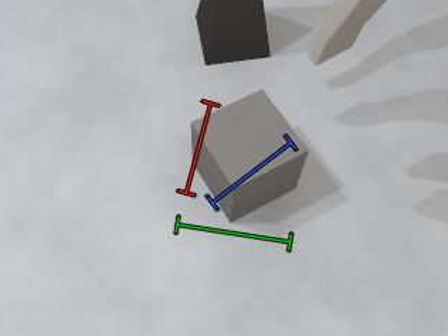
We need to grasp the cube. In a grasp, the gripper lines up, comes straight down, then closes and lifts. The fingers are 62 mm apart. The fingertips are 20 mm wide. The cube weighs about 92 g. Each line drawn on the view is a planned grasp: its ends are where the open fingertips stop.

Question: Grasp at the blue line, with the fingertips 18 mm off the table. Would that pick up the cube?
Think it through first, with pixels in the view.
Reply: Open fingertips: [212, 202] and [290, 142]
Way in: clear.
The fingers overlap it by 29 mm from their tips.
Width at the pads: 50 mm
Once gripped, the pads press on it about 10° from head-on.
Weight: about 92 g
Center of mass: [246, 157], 8 mm horizontally from the middle of where it's gripped
The pads can hold that.
Answer: Yes
